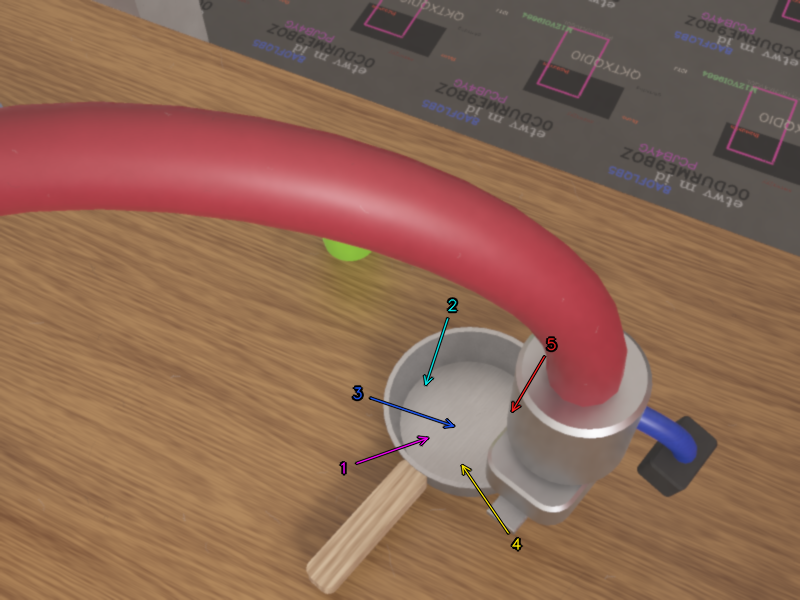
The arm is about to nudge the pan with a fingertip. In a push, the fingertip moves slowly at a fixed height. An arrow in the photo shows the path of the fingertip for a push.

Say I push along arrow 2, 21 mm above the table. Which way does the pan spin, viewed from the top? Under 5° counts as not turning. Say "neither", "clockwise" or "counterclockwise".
counterclockwise
